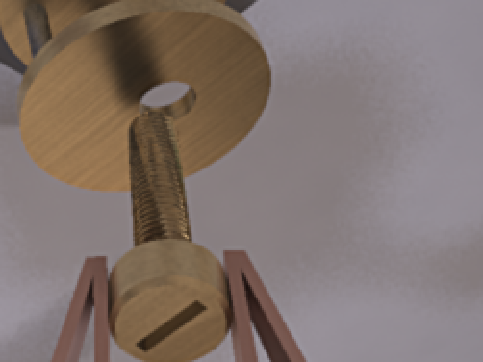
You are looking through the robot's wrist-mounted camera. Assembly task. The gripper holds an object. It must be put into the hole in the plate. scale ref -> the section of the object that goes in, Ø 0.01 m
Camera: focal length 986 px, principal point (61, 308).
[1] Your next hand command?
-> Tilt the object's back end 5° to the right and 18° away from the viewer, pivoting on its leading end. Shift the object 4.3 mm to the right and 1.3 mm toward the viewer. Then slide it straight in.
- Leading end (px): (152, 131)
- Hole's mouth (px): (167, 103)
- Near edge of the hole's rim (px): (162, 84)
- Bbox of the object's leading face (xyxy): [128, 110, 176, 152]
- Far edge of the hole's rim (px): (172, 121)
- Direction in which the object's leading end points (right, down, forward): [0.02, -0.68, 0.74]
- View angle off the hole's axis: 49°
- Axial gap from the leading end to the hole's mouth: 4.7 mm
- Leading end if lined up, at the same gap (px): (172, 120)
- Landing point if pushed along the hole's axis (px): (147, 113)
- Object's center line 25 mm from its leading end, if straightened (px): (181, 234)
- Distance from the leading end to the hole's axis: 4.5 mm
